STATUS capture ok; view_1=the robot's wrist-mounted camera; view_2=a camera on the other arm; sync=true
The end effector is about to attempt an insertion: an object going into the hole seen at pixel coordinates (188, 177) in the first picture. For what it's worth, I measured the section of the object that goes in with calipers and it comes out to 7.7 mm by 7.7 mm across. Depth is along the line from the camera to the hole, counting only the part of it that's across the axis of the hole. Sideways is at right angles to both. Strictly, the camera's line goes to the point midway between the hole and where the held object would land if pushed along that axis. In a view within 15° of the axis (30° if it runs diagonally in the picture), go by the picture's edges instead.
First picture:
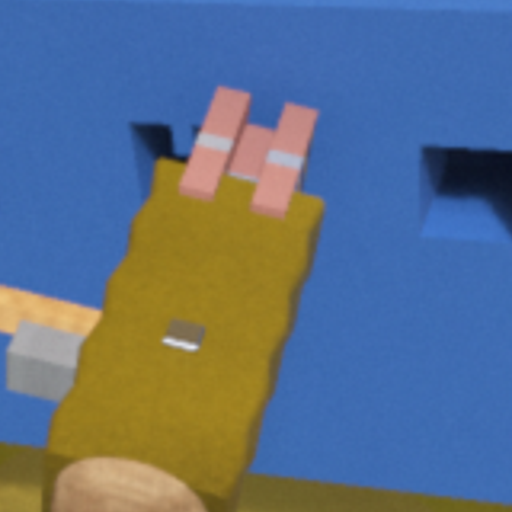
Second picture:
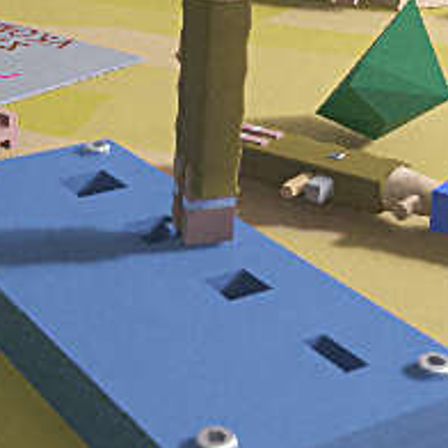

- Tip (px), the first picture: (261, 143)
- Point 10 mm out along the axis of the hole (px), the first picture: (148, 254)
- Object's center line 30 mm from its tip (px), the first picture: (168, 406)
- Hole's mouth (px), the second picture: (157, 229)
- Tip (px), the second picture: (201, 232)
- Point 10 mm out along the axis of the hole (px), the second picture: (157, 171)
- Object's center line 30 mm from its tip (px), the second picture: (213, 53)
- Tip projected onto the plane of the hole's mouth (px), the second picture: (201, 239)
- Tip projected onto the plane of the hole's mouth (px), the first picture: (266, 134)

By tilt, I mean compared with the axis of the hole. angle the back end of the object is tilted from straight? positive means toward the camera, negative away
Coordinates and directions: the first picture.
+2°

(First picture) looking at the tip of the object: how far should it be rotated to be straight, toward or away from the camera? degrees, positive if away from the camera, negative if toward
-2°

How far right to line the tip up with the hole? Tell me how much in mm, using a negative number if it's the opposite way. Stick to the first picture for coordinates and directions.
-3.9

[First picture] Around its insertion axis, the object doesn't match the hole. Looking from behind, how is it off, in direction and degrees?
Clockwise by 14°

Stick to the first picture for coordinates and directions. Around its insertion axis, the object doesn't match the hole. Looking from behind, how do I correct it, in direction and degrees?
Counter-clockwise by 14°

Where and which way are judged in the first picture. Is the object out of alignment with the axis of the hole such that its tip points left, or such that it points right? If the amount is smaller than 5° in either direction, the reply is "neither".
neither

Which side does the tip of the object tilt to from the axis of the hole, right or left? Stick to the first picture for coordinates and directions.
Left

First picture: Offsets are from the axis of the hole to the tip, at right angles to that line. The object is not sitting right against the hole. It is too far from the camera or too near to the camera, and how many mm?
Too near to the camera, by 7.0 mm.

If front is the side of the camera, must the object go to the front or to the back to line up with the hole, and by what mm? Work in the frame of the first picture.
To the back, 7.0 mm.

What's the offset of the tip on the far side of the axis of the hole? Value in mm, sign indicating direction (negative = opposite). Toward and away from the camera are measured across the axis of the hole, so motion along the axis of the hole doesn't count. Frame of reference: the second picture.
-3.8

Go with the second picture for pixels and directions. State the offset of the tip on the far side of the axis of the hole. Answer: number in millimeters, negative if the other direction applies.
-3.8
